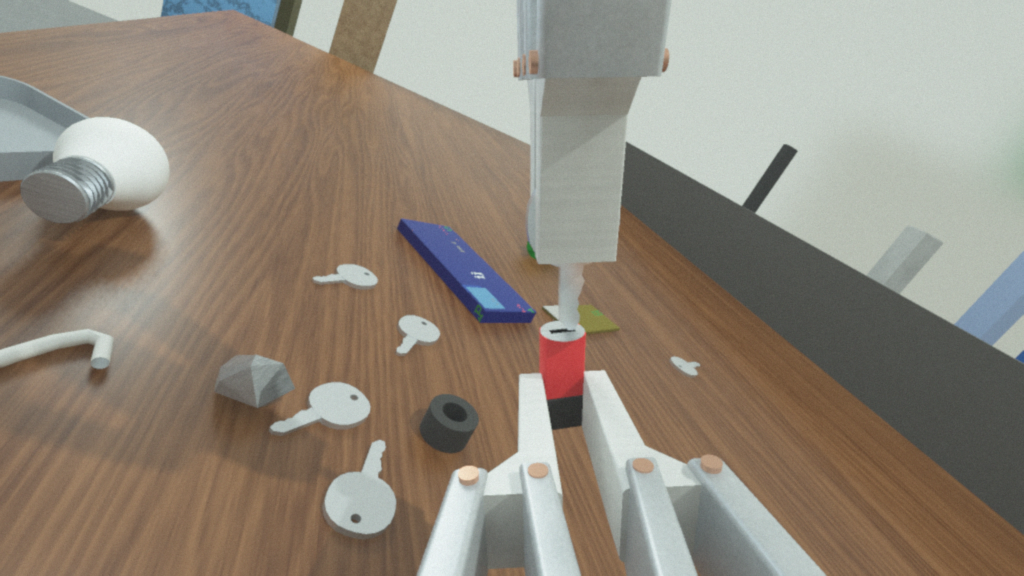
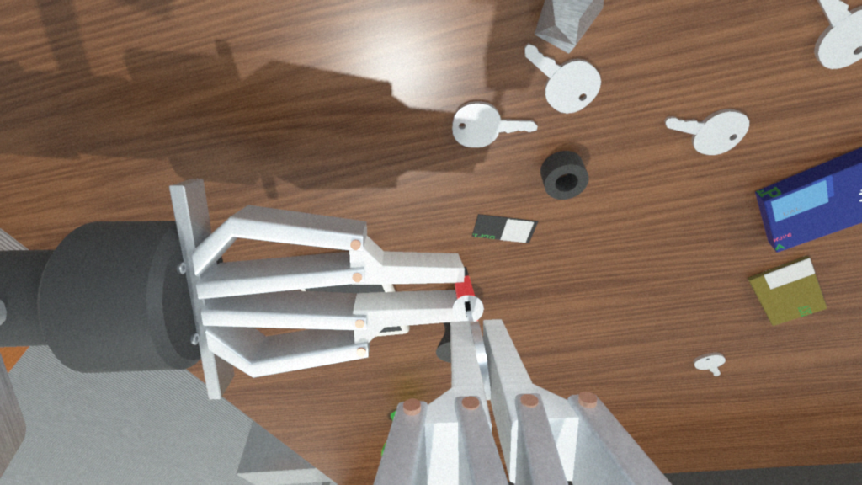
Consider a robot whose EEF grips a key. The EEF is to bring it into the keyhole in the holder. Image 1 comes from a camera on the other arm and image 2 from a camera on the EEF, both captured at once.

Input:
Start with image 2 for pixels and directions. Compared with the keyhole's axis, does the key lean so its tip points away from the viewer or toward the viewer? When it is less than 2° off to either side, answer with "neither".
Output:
neither

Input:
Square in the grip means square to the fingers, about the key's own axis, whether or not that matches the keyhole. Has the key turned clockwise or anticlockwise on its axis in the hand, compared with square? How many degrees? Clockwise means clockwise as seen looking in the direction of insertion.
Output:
6° anticlockwise

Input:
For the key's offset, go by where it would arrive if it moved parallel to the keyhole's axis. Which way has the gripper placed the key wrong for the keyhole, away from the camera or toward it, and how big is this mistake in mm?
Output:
Away from the camera, 2.6 mm.

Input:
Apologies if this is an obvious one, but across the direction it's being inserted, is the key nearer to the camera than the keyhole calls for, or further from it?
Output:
further

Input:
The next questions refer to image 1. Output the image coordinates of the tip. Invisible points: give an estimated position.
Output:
(570, 328)

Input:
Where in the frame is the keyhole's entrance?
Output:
(562, 330)

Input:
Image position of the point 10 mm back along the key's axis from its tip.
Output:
(571, 297)

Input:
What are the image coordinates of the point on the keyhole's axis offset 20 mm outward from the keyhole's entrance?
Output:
(563, 268)

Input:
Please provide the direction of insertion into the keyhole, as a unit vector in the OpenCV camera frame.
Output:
[0.02, 0.92, 0.38]

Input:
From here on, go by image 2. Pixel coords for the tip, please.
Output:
(468, 315)

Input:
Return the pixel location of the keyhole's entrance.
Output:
(468, 309)

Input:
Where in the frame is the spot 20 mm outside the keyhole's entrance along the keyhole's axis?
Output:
(473, 333)

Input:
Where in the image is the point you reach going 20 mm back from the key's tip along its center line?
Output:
(474, 339)

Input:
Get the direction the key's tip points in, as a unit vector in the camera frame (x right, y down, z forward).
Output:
[-0.03, -0.30, 0.95]

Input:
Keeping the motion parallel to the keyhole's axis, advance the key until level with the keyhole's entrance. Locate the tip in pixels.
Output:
(468, 314)

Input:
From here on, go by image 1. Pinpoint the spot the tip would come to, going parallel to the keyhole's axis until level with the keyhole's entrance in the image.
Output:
(570, 329)
